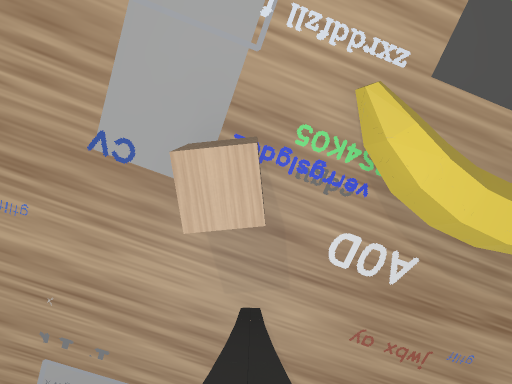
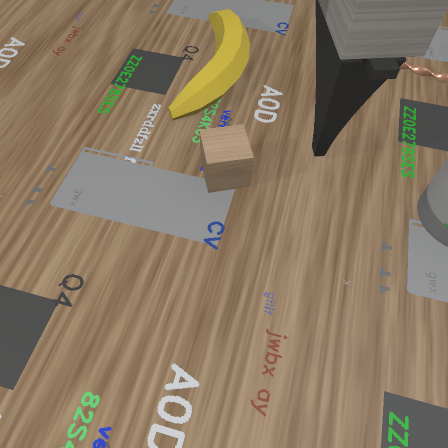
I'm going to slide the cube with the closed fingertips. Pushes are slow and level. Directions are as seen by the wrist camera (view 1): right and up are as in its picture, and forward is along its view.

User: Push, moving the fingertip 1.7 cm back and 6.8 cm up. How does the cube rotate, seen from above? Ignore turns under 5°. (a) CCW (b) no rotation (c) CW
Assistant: a

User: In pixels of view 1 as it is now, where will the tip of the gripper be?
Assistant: (250, 167)

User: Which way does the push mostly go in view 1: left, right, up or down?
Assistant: up

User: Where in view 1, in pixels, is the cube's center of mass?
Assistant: (223, 180)

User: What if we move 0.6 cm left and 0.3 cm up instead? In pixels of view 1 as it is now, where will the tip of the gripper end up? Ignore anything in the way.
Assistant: (237, 307)
